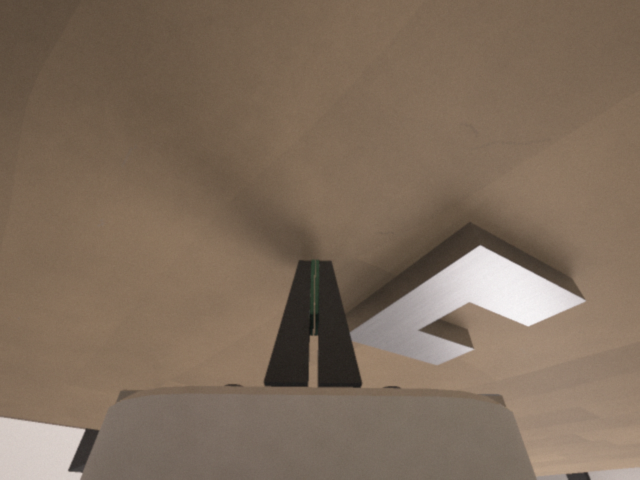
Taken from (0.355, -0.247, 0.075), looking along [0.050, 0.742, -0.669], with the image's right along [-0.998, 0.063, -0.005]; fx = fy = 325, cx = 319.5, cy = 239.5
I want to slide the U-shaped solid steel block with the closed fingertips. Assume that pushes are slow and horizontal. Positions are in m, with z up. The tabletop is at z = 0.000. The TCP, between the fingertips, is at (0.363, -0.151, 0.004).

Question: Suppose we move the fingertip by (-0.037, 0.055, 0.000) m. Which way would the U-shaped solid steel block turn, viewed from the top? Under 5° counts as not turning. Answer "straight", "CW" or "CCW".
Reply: CCW

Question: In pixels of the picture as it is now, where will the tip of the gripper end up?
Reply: (399, 336)

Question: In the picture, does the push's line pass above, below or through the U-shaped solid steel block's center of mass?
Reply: Below it

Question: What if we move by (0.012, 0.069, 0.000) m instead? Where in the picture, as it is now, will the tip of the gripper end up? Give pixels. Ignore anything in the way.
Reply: (301, 351)

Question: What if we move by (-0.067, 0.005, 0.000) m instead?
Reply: (496, 274)

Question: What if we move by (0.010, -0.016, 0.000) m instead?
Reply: (281, 244)

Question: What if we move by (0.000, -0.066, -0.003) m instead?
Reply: (293, 82)
